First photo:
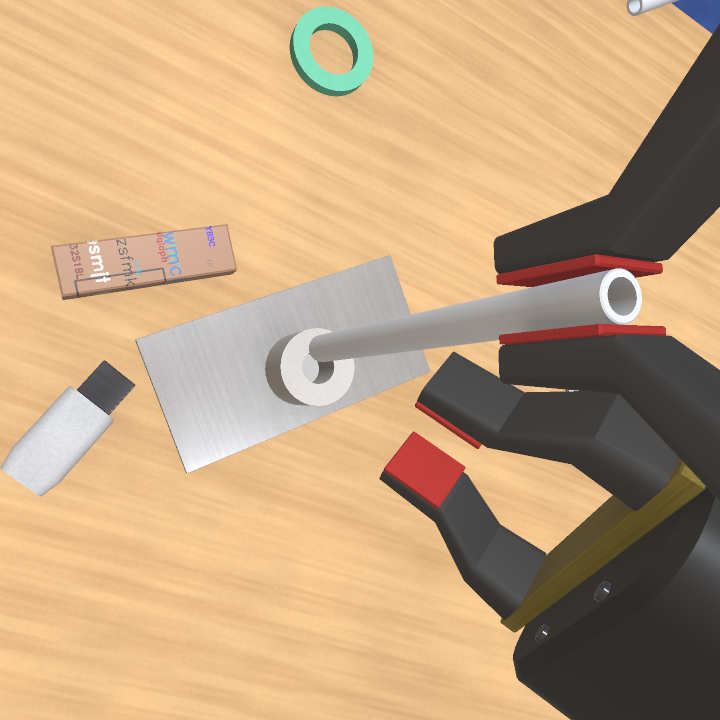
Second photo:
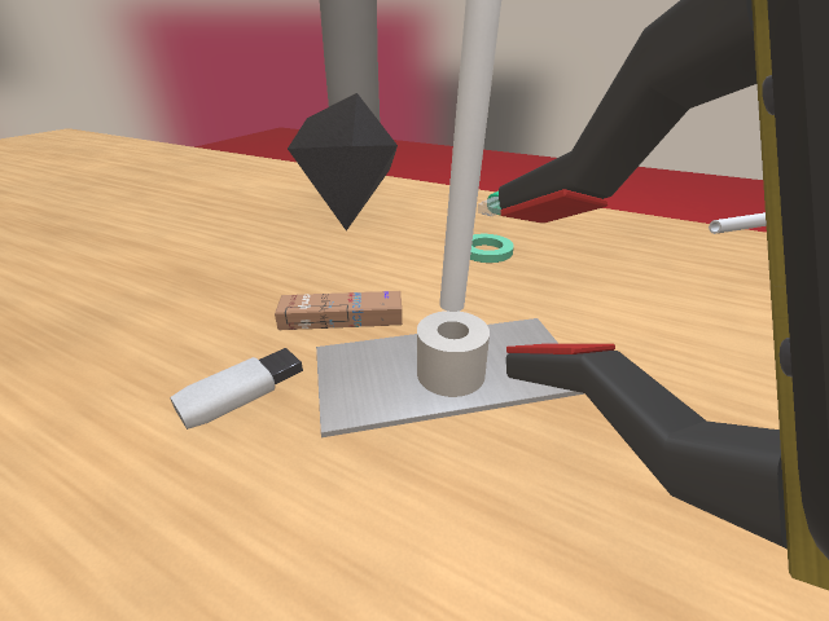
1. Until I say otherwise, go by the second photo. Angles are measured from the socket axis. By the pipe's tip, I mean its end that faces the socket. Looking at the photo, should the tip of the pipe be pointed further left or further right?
It should be pointed further right.
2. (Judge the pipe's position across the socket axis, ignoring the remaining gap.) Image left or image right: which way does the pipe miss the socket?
Image left
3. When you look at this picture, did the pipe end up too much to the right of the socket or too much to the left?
left
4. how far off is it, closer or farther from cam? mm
farther, 5 mm
